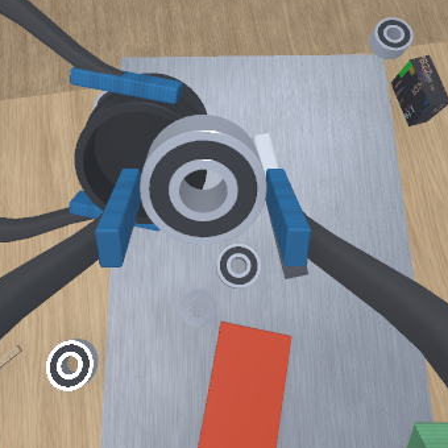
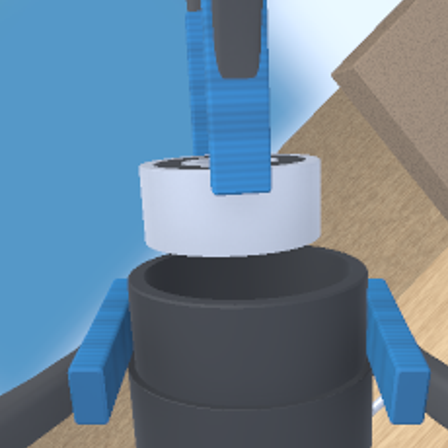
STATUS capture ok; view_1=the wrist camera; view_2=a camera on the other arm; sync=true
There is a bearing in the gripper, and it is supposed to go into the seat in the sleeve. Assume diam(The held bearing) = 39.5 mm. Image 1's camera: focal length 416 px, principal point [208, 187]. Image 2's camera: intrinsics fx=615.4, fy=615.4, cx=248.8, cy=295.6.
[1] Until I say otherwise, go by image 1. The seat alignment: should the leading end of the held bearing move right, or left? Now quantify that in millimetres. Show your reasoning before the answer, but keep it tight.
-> Leading end at [203, 170], seat at [141, 167]
Gap along the axis ≈ 2.0 mm
Pushed straight in, it lands at [203, 167]
Its miss has a component of 61.4 px right
Scale that way ≈ 2.87 px/mm
Offset = 61.4 / 2.87 = 21.4 mm
So: 21.4 mm left
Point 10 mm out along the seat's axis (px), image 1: [137, 179]
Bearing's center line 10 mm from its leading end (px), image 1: [203, 182]
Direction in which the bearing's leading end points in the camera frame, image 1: [-0.01, -0.43, 0.90]
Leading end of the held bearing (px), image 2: [233, 235]
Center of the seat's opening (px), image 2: [247, 268]
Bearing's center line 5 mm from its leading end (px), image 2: [232, 214]
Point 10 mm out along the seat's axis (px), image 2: [245, 217]
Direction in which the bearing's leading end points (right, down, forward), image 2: [0.04, 0.95, 0.30]
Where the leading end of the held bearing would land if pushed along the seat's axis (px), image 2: [233, 244]
